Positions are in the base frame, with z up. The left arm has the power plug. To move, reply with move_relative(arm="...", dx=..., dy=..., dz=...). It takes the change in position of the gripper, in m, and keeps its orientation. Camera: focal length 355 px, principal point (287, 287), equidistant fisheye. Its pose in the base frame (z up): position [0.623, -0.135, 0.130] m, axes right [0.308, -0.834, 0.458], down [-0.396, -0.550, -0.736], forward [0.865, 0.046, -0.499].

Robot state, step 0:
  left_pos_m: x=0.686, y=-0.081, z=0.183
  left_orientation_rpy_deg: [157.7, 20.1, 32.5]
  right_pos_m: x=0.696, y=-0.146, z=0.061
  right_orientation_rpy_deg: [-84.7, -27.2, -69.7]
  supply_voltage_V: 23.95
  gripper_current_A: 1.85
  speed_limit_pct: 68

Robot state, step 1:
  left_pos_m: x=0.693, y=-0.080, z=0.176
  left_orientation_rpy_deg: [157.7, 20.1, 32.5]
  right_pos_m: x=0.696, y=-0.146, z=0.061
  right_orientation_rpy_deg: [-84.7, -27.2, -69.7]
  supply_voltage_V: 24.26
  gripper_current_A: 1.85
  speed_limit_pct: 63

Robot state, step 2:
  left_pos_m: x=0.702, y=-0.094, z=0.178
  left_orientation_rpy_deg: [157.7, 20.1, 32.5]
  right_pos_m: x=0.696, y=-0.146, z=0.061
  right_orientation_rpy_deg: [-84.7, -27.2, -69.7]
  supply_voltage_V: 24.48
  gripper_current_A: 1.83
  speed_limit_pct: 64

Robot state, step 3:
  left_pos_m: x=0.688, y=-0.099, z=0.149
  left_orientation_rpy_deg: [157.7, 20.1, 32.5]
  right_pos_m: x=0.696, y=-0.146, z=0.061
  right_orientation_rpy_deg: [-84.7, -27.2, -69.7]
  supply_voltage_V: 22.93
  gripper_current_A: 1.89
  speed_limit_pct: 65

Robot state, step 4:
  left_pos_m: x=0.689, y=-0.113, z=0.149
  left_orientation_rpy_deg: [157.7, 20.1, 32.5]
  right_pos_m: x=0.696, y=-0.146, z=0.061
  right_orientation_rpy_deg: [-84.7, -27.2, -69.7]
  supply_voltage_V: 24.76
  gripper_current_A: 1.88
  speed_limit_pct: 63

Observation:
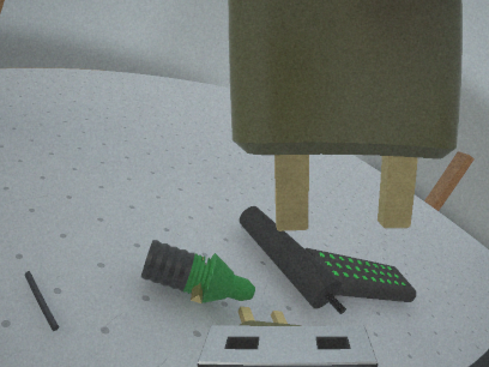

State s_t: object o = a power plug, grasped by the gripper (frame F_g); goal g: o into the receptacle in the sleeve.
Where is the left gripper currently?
x=0.689, y=-0.113, z=0.149
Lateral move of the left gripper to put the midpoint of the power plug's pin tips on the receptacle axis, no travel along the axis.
move_relative(arm="left", dx=-0.003, dy=0.010, dz=-0.005)
